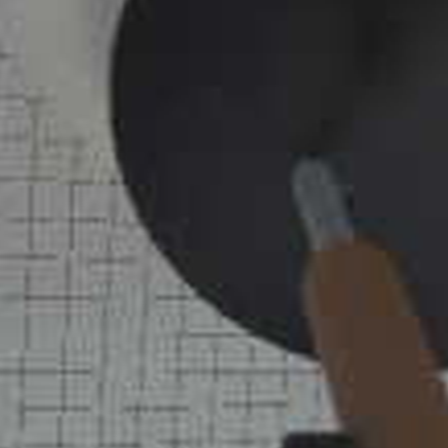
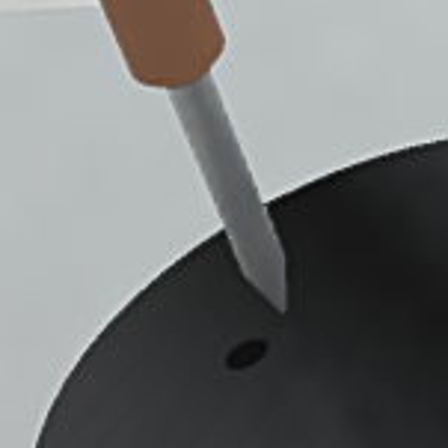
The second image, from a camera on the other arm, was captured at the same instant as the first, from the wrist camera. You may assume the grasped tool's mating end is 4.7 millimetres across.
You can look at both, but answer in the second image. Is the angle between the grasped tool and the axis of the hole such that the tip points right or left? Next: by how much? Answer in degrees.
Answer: Left, 2°

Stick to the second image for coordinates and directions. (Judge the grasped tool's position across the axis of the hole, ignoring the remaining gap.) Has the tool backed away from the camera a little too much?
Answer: Yes

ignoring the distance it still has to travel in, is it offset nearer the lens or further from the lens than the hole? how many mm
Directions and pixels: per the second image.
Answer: further from the lens, 4.2 mm

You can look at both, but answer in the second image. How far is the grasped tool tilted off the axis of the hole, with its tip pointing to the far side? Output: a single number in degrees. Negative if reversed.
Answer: 12

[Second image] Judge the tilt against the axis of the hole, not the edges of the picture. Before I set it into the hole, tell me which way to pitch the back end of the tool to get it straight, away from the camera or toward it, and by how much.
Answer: Away from the camera by 12°

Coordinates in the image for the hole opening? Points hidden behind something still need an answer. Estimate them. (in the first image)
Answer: [335, 200]

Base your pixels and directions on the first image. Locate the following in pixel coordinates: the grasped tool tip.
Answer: [304, 159]

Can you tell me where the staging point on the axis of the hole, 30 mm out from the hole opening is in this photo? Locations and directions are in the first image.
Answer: [319, 316]

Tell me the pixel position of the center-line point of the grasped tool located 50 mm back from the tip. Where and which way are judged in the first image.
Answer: [374, 355]

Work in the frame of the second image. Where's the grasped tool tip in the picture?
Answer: [283, 310]

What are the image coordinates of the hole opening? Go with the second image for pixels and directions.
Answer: [246, 354]

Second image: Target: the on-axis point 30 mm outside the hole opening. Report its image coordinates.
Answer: [129, 116]

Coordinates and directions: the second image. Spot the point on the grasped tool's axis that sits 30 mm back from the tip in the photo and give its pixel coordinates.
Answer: [195, 96]

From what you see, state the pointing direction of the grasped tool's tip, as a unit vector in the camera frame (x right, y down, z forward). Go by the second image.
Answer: [0.29, 0.81, 0.51]

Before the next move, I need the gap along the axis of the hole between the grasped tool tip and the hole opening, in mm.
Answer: 0.2 mm

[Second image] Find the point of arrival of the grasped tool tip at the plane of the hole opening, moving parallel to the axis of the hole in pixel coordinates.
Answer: [283, 312]

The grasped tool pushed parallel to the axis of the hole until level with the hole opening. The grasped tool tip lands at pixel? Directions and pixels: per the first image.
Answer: [304, 158]

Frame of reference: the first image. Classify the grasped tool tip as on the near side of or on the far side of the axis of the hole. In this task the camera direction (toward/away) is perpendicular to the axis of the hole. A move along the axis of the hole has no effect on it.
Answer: Near side
